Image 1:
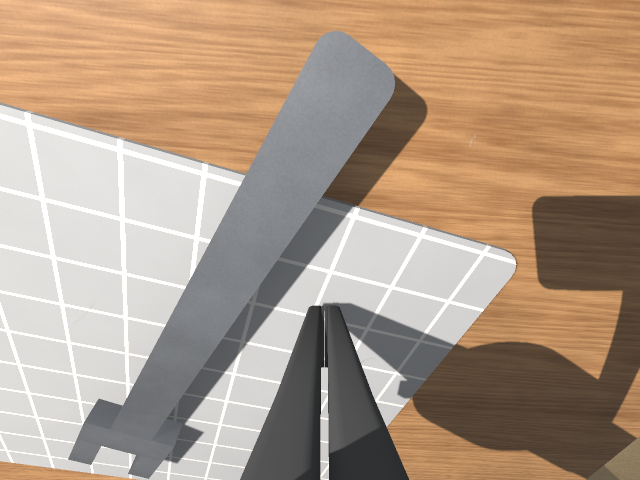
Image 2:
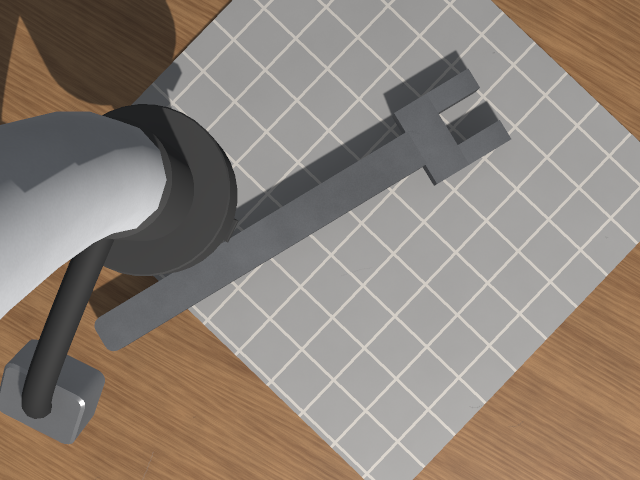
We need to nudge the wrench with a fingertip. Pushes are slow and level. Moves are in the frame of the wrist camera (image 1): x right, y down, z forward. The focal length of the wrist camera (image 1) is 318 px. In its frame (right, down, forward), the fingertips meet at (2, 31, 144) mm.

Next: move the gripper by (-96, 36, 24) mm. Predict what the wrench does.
It slides along with almost no turn.
